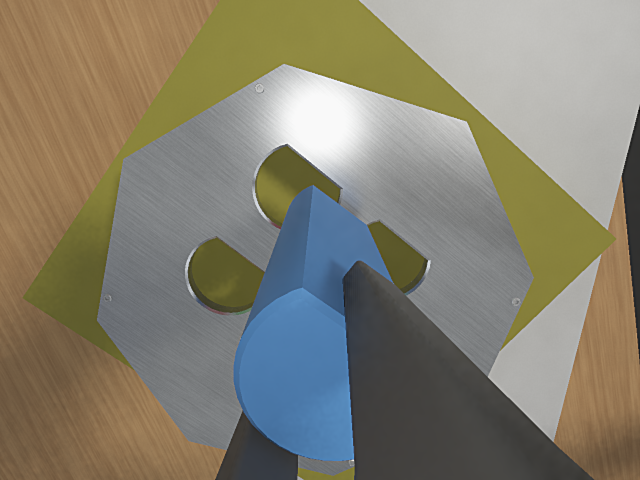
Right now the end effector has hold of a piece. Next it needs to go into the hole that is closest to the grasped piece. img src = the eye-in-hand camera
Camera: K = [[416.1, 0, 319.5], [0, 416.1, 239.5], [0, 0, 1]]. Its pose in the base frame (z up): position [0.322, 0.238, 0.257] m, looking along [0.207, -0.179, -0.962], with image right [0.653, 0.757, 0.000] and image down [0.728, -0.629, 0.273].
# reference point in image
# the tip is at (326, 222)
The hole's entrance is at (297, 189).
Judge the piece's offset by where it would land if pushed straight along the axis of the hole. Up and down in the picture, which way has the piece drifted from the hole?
Down
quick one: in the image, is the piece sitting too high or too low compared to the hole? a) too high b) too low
b
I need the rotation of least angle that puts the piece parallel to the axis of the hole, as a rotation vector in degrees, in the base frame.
[0, 0, 0]
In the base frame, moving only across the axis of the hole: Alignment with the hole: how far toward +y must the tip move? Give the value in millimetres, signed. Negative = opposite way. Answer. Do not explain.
-2
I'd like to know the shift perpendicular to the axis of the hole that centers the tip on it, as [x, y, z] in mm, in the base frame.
[-17.4, -1.6, 0.0]
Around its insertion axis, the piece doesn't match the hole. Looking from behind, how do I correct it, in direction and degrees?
Clockwise by 2°
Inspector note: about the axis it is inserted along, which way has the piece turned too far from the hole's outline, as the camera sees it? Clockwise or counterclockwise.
counterclockwise
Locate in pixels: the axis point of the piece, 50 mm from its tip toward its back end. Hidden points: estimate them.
(328, 261)
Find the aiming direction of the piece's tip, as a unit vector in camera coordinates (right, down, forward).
[0.00, -0.27, 0.96]
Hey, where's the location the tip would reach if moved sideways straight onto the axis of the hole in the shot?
(295, 194)
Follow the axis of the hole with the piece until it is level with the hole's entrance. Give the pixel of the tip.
(325, 215)
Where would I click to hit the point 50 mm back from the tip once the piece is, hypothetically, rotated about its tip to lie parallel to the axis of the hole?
(328, 261)
